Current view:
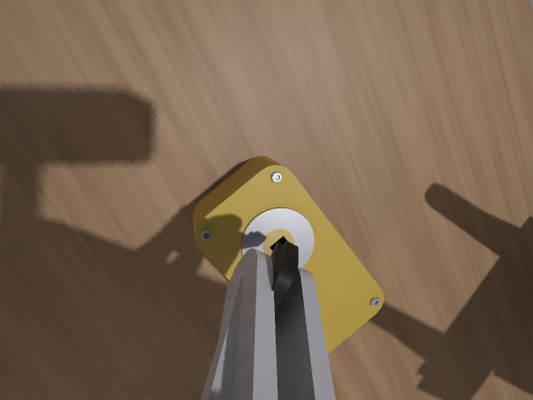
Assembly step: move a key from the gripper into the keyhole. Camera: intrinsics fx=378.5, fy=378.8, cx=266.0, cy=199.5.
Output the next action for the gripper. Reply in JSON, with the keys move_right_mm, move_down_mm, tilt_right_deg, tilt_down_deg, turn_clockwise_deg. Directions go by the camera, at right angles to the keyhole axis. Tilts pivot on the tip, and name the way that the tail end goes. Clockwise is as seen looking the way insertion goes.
{"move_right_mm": 3.0, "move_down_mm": 4.3, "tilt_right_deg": 17, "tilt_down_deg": 3, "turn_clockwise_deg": 25}
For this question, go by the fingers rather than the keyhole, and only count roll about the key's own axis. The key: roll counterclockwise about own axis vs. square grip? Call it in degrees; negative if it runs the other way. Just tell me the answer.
1
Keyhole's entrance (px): [278, 244]
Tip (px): [279, 245]
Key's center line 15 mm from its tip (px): [276, 261]
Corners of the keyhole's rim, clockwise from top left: [269, 247], [283, 235], [288, 241], [274, 252]
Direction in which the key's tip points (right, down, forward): [0.08, -0.20, 0.98]
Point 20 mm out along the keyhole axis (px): [293, 265]
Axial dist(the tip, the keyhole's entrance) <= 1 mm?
No
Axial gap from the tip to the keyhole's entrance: 12.4 mm
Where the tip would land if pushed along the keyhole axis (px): [270, 234]
